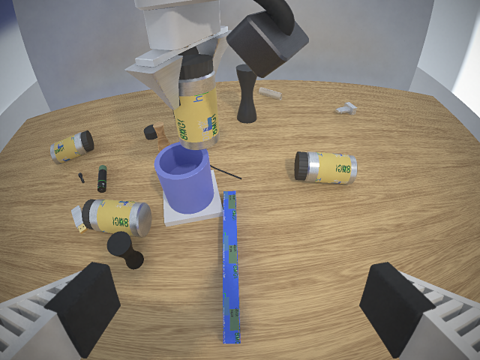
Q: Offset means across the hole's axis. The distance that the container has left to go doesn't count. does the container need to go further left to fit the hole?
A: yes

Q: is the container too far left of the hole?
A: no

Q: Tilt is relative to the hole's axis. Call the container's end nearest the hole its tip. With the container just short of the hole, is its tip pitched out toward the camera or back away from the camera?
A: Out toward the camera

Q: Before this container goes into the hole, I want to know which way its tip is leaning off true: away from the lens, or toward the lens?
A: Toward the lens

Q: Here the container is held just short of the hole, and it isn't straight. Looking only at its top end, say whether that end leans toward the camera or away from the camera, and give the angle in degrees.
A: Away from the camera, 4°
